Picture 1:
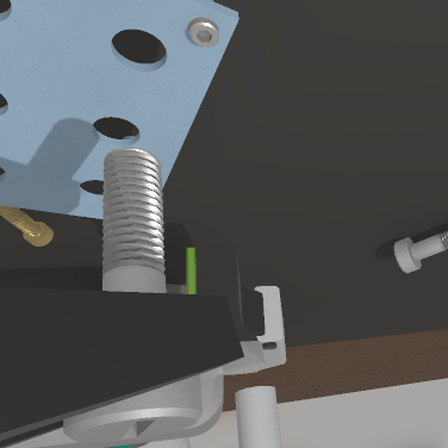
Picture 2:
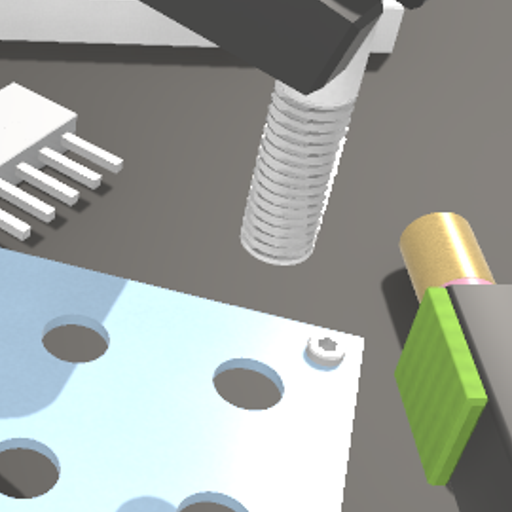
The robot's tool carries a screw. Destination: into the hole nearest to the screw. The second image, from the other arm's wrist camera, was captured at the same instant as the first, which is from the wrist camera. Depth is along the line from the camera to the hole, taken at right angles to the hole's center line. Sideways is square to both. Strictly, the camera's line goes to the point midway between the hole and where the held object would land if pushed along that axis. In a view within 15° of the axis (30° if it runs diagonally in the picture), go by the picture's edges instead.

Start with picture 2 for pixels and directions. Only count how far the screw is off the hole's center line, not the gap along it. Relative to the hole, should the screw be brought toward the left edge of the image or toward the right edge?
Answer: It should be brought toward the right edge.
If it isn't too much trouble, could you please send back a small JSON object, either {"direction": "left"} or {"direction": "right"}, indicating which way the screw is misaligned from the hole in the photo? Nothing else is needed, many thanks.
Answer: {"direction": "left"}
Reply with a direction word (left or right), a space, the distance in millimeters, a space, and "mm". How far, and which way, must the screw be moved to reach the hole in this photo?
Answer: right 1.1 mm
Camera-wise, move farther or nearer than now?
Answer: Farther
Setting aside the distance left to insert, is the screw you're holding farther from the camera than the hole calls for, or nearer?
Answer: Nearer
